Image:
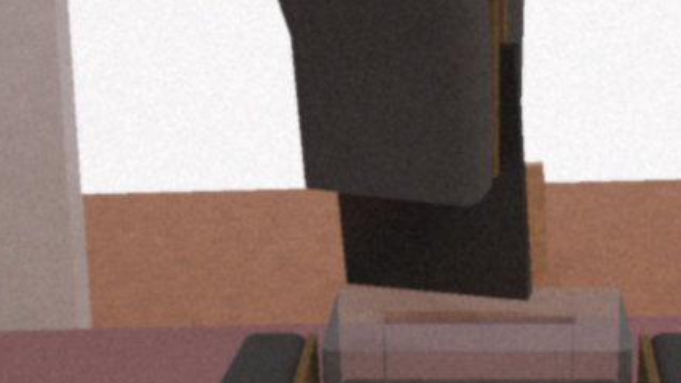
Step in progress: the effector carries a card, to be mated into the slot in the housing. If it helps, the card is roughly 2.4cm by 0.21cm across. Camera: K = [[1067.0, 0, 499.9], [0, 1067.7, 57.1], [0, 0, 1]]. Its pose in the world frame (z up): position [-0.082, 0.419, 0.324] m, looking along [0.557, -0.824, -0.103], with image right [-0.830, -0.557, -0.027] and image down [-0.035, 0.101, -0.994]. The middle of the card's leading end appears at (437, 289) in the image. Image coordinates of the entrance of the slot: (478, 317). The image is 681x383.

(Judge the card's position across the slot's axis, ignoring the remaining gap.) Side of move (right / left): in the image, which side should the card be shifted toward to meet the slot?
Right

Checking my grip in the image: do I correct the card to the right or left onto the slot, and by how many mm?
Right, 5 mm

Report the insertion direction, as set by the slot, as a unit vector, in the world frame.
[0.11, -0.12, -0.99]

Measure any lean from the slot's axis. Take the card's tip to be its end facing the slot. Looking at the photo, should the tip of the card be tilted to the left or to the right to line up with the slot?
To the left.

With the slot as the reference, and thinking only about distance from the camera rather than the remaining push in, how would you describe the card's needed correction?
Further from the camera

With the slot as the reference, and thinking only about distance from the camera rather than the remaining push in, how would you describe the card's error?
Closer to the camera than the target

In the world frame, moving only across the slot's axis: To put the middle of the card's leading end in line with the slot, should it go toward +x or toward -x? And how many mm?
3 mm -x

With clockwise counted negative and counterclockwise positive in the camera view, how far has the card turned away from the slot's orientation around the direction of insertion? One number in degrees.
-17°

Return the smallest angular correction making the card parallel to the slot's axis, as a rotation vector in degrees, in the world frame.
[2, -2, 1]

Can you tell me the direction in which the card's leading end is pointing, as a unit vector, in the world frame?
[0.07, -0.16, -0.99]

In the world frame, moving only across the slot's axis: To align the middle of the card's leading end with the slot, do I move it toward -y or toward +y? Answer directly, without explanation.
-y
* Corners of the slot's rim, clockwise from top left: (384, 312), (572, 312), (573, 322), (382, 322)
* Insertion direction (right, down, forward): [0.00, 0.97, 0.26]
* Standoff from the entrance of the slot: 5 mm
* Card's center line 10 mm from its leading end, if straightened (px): (436, 215)
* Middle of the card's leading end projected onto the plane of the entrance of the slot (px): (438, 325)
